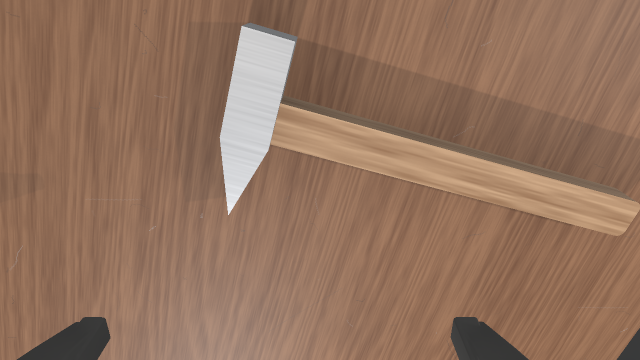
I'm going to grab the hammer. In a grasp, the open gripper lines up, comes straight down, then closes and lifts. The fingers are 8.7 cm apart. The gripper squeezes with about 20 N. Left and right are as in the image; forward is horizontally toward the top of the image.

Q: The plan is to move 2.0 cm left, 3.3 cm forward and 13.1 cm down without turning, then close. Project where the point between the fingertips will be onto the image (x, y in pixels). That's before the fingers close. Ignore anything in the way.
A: (261, 90)

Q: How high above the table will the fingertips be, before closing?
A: 1.1 cm

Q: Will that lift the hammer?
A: Yes.

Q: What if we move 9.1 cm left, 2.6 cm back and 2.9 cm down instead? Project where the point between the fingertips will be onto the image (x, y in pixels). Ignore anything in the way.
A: (25, 325)

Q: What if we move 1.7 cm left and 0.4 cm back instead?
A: (216, 339)

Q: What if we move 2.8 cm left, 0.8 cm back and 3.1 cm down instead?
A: (204, 277)
